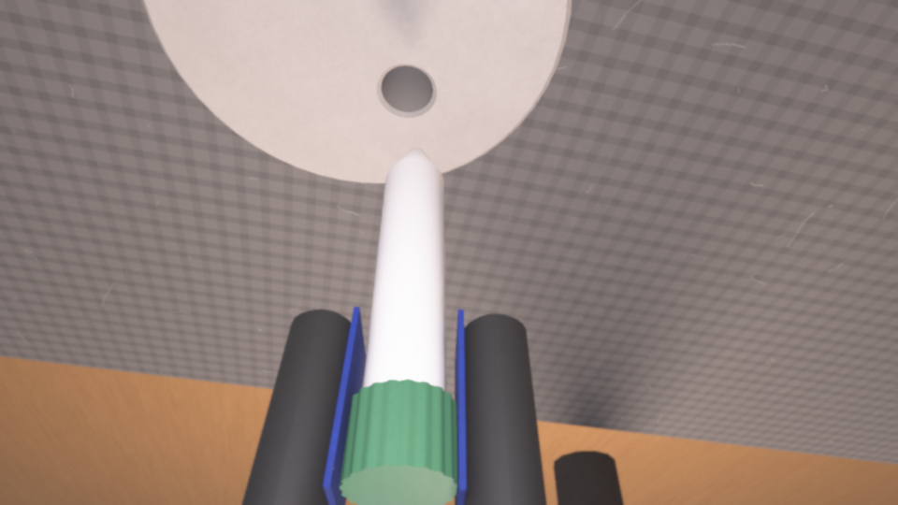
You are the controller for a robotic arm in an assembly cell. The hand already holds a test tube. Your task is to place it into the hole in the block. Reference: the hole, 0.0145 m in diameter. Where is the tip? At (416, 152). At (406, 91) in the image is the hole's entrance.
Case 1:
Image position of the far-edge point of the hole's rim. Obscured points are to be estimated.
(404, 114)
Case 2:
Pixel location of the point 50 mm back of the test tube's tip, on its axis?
(408, 302)
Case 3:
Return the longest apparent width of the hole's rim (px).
52 px
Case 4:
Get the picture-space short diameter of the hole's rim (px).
46 px
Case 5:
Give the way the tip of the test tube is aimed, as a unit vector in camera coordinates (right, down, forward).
[-0.01, -0.71, 0.71]
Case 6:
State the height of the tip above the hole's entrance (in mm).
21.9 mm
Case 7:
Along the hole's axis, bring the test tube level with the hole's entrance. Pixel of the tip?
(420, 106)
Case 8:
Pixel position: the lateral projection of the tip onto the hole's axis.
(400, 137)
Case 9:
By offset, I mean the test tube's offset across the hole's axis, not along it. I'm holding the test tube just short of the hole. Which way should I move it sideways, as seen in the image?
Left.
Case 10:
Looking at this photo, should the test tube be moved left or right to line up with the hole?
It should be moved left.
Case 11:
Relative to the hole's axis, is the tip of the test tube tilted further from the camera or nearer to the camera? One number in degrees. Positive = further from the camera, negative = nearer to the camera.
2.1
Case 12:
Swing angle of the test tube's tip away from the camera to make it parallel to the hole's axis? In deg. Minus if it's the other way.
-2.1
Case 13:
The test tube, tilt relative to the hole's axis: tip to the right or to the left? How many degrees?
Left, 1.4 deg
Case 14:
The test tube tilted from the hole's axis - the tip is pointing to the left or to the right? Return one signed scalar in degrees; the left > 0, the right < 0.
1.4
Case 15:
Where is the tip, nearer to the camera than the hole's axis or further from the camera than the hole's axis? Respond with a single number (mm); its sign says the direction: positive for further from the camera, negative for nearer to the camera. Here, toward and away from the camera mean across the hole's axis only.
3.9
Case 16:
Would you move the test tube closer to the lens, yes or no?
Yes
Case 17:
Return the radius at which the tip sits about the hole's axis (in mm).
5.8 mm
